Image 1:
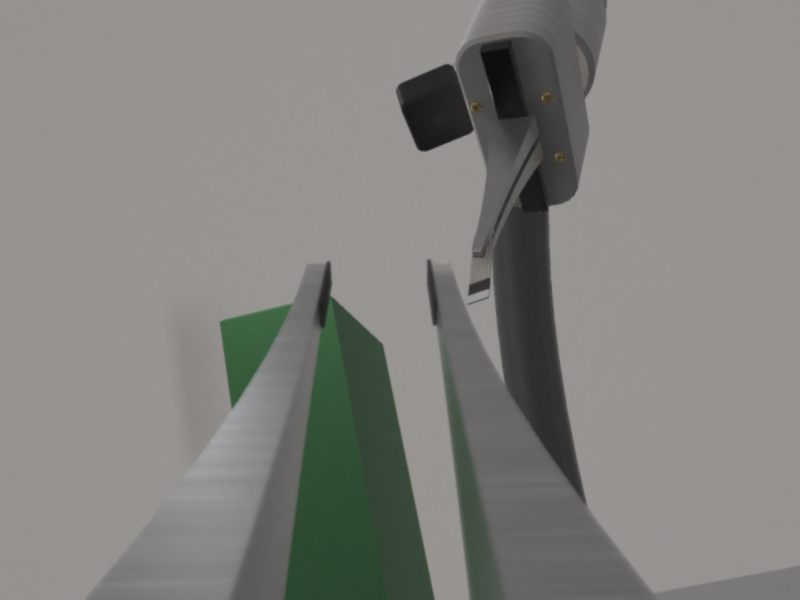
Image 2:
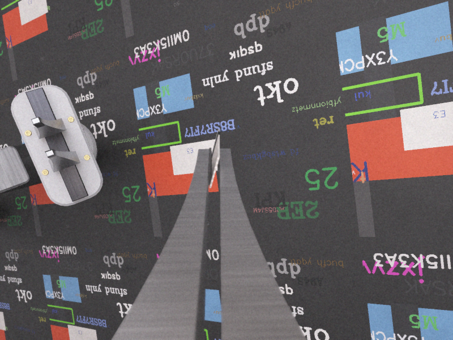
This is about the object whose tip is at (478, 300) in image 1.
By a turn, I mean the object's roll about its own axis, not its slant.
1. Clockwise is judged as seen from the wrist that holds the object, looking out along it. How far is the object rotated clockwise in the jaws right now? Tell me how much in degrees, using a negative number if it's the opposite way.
+16
